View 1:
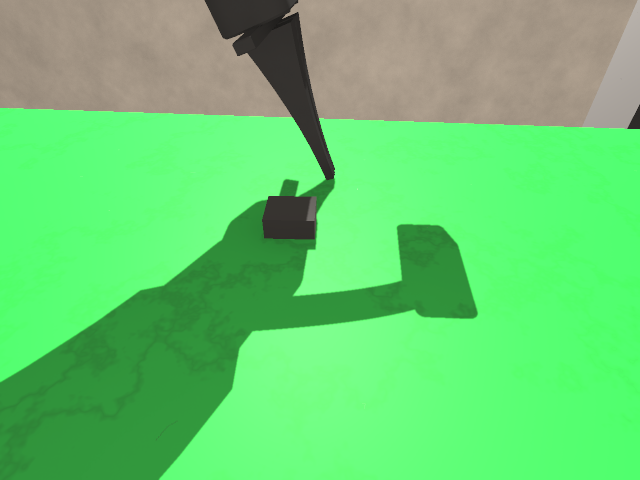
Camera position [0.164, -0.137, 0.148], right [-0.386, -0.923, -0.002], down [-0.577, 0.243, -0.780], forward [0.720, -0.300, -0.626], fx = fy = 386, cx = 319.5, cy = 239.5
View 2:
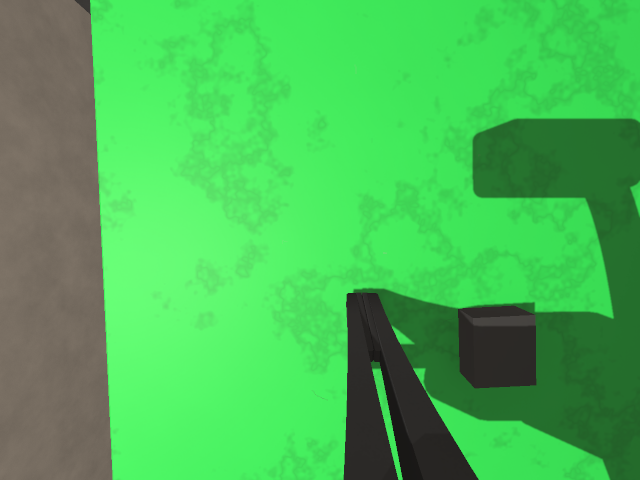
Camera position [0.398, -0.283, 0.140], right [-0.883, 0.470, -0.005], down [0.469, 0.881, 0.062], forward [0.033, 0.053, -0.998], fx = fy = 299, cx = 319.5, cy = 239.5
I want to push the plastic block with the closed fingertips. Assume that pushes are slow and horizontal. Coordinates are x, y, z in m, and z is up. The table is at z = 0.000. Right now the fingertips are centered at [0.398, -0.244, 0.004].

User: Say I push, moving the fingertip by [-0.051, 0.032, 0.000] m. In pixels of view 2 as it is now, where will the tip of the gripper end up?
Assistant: [492, 306]

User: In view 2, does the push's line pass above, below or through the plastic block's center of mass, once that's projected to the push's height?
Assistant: Above it

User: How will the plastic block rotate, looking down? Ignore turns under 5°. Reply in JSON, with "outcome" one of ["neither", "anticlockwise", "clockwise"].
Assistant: {"outcome": "clockwise"}

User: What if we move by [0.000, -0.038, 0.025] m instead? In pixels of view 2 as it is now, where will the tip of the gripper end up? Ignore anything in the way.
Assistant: [322, 224]

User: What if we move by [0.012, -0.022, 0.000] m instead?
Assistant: [316, 268]

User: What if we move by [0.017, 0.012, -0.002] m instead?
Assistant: [340, 334]
